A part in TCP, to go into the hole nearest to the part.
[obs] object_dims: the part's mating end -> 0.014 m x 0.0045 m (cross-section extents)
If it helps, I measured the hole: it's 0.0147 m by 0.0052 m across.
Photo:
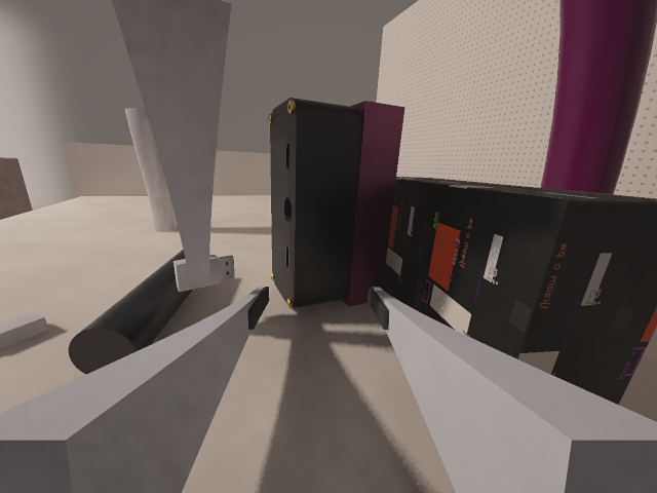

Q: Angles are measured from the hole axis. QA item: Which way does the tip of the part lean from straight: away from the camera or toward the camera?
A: The tip leans 11° away from the camera.
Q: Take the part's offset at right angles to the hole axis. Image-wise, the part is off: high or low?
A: Low
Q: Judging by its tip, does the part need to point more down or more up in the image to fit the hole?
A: down
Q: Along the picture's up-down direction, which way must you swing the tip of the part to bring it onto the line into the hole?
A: Downward
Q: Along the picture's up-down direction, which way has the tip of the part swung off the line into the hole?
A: Upward
